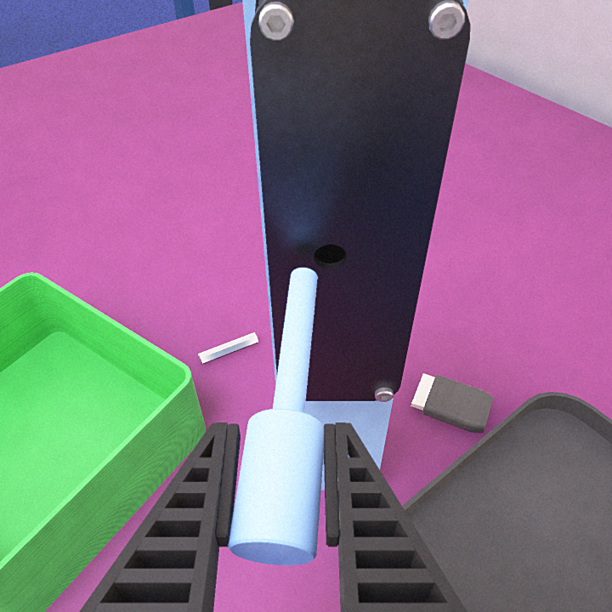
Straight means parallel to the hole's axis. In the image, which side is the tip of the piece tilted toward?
Right

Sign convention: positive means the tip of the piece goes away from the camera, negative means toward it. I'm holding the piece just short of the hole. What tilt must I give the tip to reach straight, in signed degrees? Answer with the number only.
5

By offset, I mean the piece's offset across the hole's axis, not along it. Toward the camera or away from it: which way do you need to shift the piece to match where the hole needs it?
Toward

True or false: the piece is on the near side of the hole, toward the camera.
False

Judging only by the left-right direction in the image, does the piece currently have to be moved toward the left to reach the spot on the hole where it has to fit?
No

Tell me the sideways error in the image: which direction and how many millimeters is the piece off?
Left, 7.2 mm

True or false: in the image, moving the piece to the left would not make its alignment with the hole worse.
False
